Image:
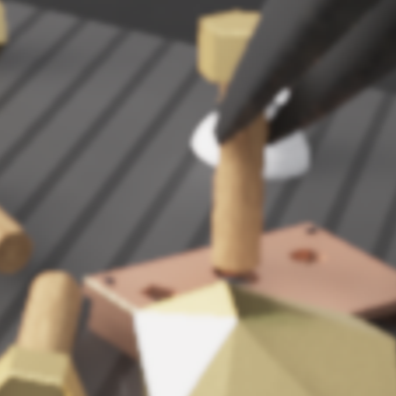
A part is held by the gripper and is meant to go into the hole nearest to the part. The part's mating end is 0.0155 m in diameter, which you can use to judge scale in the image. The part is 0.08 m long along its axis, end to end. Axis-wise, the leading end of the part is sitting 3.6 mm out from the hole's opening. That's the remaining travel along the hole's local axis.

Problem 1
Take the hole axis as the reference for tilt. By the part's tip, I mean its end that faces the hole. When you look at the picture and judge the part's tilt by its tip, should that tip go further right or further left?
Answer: The tip should go further left.
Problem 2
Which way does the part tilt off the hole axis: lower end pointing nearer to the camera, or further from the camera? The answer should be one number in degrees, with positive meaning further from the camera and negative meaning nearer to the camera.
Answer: -4
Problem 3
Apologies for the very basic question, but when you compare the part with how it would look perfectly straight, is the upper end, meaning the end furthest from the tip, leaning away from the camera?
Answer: Yes
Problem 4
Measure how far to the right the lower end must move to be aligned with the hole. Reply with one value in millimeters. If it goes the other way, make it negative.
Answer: 1
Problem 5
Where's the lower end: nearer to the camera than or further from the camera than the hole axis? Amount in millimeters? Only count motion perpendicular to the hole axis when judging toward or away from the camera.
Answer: Can't tell exactly from this view: somewhere between 4 mm nearer and 8 mm further. I'd look again from closer, or from another side.
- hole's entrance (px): (236, 274)
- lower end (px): (236, 262)
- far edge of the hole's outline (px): (238, 264)
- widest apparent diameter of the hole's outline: 49 px
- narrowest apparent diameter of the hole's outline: 20 px
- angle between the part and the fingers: 43°
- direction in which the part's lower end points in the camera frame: [-0.01, 0.96, 0.29]
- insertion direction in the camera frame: [-0.14, 0.92, 0.37]
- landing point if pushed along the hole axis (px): (234, 272)
